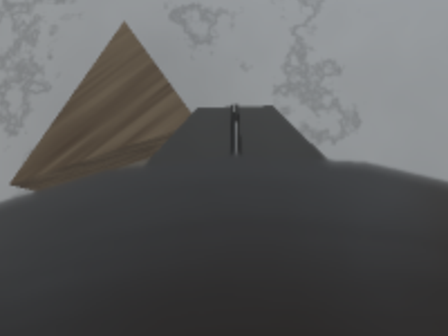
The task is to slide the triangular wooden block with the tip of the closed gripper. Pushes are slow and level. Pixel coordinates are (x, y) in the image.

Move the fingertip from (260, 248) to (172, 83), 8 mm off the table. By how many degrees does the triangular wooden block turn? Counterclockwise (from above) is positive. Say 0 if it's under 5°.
49
